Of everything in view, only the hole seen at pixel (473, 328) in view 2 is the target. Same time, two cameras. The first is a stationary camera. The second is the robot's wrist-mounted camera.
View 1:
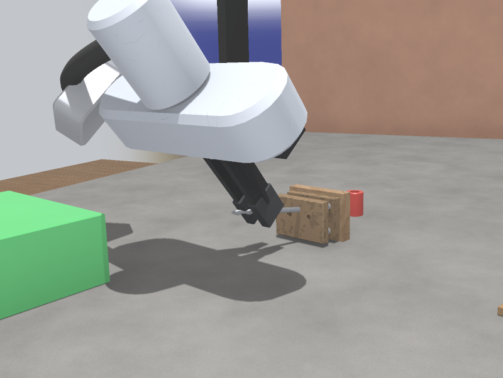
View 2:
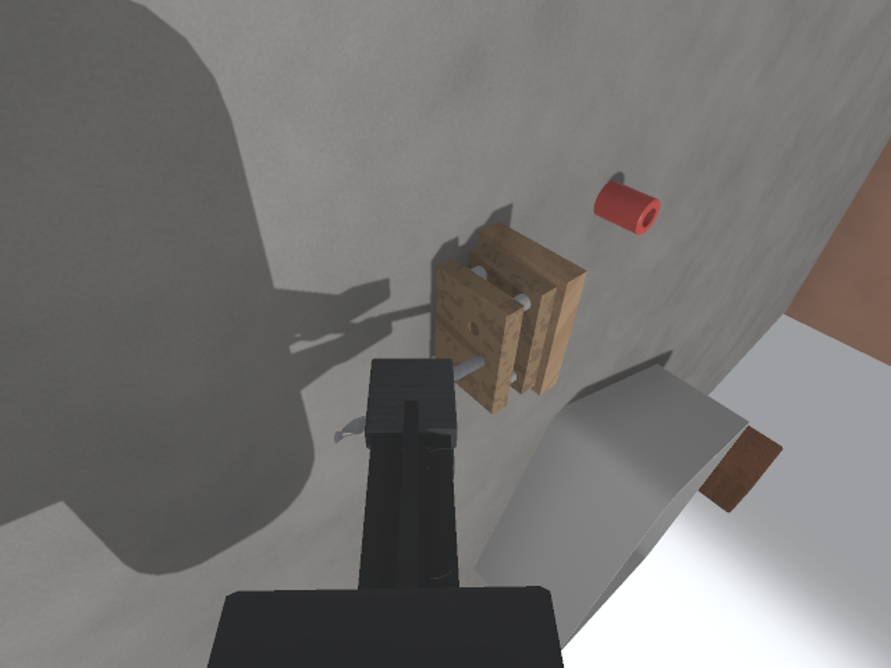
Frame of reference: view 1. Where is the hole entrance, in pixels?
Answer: (289, 213)

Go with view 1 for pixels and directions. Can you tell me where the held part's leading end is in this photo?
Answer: (299, 209)

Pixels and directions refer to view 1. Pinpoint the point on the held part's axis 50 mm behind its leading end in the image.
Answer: (238, 212)

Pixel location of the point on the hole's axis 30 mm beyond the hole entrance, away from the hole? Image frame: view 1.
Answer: (261, 222)

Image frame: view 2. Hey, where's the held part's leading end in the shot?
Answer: (480, 360)

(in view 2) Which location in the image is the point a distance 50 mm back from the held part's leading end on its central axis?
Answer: (350, 430)

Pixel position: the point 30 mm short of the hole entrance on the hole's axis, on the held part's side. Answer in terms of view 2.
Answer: (390, 377)

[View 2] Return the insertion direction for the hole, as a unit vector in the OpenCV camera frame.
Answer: [0.76, -0.43, 0.48]

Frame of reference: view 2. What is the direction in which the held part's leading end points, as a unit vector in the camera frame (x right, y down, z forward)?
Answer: [0.65, -0.28, 0.70]

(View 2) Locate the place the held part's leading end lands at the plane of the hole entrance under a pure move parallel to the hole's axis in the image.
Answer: (481, 359)

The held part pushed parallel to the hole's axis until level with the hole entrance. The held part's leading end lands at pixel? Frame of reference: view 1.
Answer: (299, 209)

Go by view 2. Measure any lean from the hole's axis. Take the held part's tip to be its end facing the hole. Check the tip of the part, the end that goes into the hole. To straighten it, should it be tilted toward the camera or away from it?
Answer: Toward the camera

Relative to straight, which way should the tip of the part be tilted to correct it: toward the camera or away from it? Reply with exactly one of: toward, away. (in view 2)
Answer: toward

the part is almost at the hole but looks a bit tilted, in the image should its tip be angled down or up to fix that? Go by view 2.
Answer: its tip should be angled up.

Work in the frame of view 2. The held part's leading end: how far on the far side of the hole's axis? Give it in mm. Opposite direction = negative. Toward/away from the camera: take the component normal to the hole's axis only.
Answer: 5.0

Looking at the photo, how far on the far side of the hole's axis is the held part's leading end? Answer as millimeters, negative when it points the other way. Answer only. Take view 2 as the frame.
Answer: 5.0

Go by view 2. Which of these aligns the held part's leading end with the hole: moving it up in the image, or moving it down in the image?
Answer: up

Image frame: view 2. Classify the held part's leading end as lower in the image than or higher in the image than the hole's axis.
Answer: lower

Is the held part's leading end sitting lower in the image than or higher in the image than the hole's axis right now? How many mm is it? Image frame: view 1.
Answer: higher, 0.6 mm
